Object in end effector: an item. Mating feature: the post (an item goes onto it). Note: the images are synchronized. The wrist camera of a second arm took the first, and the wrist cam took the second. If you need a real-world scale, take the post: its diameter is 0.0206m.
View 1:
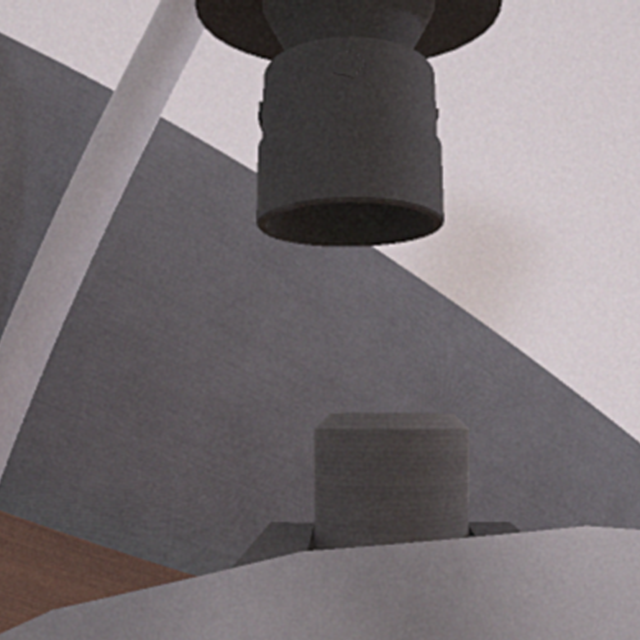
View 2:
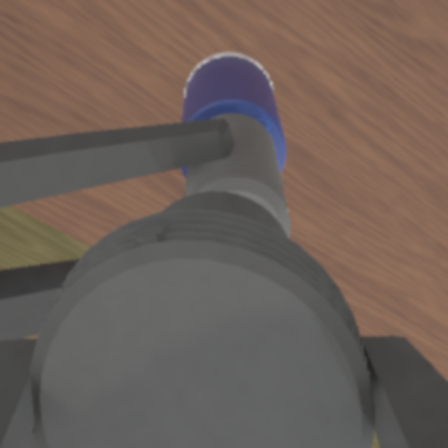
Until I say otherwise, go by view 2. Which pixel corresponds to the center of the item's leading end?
[216, 262]
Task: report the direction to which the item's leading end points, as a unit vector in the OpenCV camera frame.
[0.07, -0.33, 0.94]
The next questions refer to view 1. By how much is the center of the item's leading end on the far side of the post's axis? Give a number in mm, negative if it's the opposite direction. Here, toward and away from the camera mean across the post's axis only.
-2.6
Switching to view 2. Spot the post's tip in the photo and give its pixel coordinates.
[236, 232]
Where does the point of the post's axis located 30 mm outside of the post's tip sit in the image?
[240, 302]
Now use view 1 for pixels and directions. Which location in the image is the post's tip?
[391, 414]
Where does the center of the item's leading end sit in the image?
[350, 226]
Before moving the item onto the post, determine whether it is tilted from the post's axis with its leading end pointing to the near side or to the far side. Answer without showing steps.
far side
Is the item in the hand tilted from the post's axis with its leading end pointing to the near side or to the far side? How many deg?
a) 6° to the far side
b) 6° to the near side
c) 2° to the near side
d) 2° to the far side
d
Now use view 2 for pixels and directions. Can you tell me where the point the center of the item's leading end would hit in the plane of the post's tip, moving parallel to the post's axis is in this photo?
[216, 209]
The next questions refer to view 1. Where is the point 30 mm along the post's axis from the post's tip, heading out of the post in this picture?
[390, 197]
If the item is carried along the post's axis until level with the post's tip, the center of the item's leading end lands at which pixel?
[350, 413]
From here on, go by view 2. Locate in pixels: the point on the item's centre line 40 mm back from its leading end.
[202, 393]
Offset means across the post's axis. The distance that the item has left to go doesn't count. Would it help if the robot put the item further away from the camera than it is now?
Yes
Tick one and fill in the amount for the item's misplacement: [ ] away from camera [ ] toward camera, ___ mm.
Toward camera, 4.7 mm
